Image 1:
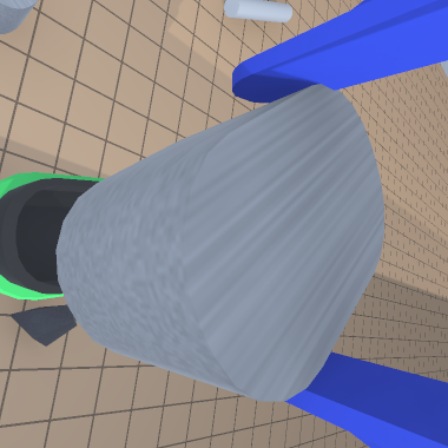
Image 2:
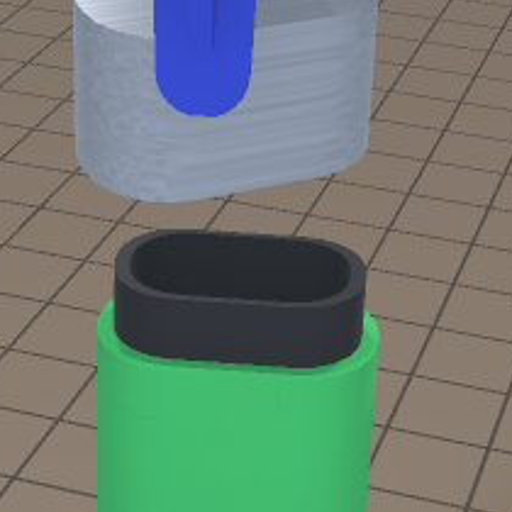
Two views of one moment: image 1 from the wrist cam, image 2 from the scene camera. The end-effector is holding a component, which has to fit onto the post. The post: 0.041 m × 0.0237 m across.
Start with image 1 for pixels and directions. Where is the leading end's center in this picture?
(176, 234)
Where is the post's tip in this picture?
(101, 234)
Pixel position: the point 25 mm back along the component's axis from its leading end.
(300, 220)
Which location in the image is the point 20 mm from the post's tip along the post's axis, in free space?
(156, 234)
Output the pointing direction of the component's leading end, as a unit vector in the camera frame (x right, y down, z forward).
[-0.65, 0.10, 0.75]
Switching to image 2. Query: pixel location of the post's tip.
(240, 266)
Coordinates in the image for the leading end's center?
(223, 144)
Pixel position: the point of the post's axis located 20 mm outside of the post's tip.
(244, 155)
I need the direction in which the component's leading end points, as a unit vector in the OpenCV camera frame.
[-0.04, 0.89, 0.46]
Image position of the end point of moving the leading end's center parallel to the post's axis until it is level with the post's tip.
(220, 265)
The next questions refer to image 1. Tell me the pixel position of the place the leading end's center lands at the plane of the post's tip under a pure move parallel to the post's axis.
(114, 234)
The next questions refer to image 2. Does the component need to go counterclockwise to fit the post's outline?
No
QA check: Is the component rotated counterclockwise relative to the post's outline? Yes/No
Yes
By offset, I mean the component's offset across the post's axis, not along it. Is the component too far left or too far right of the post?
left
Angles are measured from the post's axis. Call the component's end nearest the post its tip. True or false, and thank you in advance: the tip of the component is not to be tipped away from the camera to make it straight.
True
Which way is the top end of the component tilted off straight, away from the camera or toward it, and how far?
Toward the camera, 4.2 degrees
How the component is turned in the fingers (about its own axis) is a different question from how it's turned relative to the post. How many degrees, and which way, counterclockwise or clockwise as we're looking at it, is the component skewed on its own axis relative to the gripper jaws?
28.0 degrees counterclockwise
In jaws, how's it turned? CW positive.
-28.0°
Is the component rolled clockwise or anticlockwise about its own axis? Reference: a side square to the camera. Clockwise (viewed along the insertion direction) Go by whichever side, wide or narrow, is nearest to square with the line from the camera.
anticlockwise
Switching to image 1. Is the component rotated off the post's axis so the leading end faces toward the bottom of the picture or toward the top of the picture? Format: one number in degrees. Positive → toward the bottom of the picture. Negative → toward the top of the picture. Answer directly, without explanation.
4.2
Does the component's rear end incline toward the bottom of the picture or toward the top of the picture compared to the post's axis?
up
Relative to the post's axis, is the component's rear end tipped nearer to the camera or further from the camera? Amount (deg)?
nearer, 0.4 degrees
